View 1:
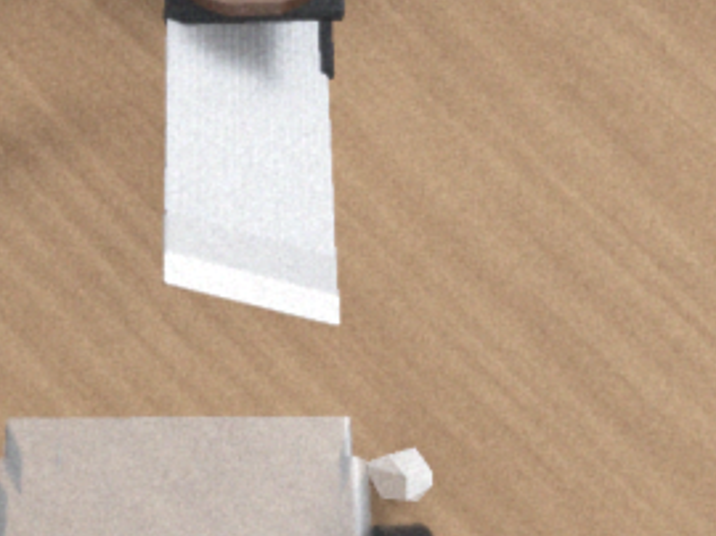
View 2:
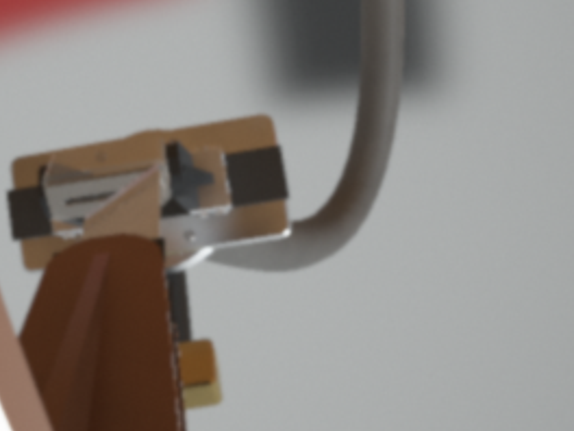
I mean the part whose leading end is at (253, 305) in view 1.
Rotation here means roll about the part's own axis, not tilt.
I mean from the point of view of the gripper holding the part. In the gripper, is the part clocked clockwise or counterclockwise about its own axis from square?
counterclockwise
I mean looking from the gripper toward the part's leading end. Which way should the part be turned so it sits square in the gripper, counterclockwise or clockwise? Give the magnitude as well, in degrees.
clockwise, 27.6 degrees
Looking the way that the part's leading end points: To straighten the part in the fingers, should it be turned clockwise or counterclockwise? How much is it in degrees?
clockwise, 27.6 degrees
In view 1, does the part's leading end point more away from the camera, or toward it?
toward
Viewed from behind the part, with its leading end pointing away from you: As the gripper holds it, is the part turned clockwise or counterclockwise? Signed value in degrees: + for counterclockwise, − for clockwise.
27.6
